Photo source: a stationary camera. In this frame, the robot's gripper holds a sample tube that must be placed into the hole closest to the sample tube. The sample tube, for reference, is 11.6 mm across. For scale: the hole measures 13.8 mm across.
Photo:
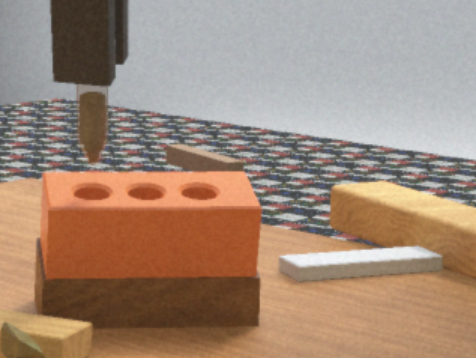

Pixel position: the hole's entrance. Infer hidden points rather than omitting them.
(91, 191)

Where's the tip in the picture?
(93, 163)

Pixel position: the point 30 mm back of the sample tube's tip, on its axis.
(92, 91)

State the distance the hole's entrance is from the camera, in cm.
61.0 cm

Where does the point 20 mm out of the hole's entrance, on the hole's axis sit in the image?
(94, 142)

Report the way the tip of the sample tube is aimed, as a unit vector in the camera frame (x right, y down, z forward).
[0.00, 0.92, 0.39]

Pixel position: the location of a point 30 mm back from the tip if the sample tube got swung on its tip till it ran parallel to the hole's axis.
(96, 90)

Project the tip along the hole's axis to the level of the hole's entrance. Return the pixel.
(91, 190)

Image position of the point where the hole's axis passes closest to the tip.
(93, 164)

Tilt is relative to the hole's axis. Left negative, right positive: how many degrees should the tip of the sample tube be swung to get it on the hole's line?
-3°

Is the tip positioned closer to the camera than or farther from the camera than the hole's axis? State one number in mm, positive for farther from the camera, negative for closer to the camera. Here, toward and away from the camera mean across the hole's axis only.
1
